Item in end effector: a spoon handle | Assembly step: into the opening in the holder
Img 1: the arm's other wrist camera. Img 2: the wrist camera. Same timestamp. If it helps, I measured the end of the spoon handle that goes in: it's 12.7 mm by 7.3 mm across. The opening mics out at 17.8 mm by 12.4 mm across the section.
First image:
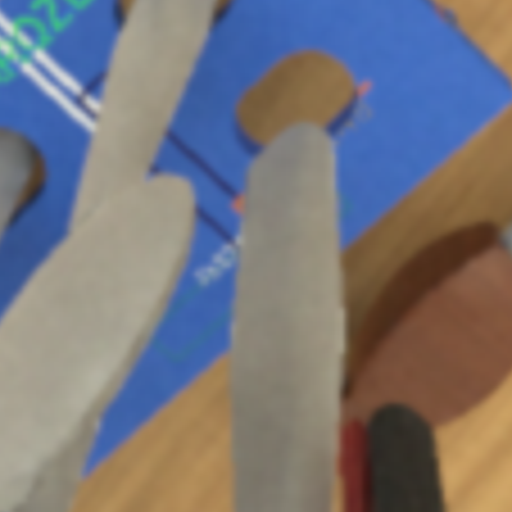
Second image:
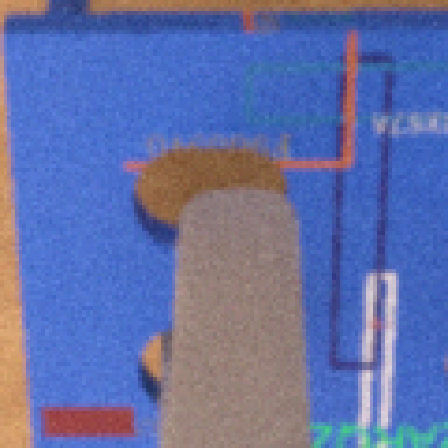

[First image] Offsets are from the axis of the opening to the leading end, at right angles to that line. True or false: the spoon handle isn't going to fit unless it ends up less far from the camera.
True
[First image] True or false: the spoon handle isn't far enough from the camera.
False
